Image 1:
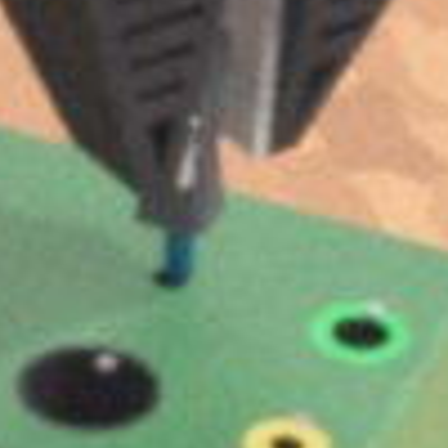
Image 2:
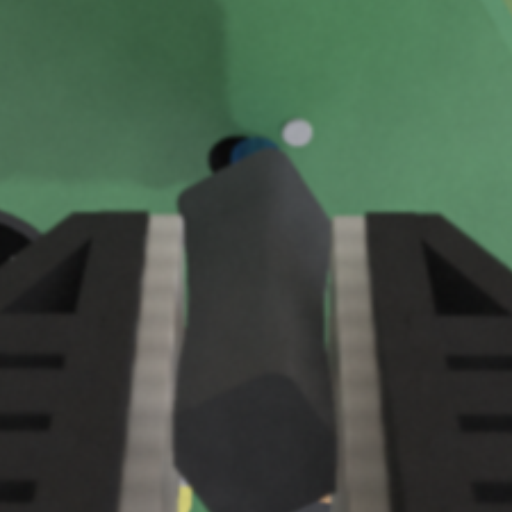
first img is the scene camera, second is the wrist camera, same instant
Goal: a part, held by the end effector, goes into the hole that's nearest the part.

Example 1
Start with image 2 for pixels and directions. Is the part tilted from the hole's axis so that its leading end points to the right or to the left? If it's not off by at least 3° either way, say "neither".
neither
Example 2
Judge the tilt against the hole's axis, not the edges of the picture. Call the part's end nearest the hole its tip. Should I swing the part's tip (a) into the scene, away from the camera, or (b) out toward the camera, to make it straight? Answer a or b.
b
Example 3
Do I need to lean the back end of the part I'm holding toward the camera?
No.
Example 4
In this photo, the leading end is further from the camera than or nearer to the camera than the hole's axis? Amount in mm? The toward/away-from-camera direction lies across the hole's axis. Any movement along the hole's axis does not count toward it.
Nearer, 0.3 mm
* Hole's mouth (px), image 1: [169, 279]
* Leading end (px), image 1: [178, 272]
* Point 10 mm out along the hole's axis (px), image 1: [175, 205]
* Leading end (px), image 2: [257, 158]
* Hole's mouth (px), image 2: [237, 160]
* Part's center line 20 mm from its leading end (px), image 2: [256, 328]
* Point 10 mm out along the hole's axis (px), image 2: [234, 244]
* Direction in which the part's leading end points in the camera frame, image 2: [-0.02, -0.41, 0.91]
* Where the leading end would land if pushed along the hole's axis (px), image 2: [257, 156]
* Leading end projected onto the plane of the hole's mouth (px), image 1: [178, 274]
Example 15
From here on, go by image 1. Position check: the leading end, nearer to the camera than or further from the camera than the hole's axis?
Further
